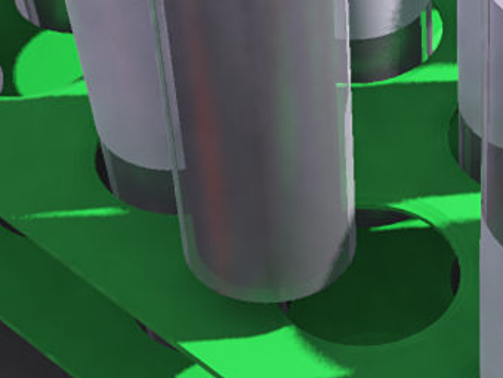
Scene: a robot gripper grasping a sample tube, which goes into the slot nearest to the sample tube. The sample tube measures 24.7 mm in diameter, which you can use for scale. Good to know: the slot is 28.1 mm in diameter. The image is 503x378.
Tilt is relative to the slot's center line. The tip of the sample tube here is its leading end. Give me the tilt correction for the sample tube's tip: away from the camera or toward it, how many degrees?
Away from the camera, 3.9°
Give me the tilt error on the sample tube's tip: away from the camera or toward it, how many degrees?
Toward the camera, 3.9°
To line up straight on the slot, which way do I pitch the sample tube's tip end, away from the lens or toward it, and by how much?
Away from the lens, 3.9°
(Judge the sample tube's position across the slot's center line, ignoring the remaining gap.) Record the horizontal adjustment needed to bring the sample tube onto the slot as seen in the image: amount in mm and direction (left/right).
13.3 mm right
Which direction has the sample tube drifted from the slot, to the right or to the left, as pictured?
It has drifted to the left.
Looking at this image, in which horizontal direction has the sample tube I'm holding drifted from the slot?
To the left.
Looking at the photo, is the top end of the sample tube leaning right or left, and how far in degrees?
Right, 2.3°
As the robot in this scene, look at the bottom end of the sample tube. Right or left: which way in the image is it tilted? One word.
left
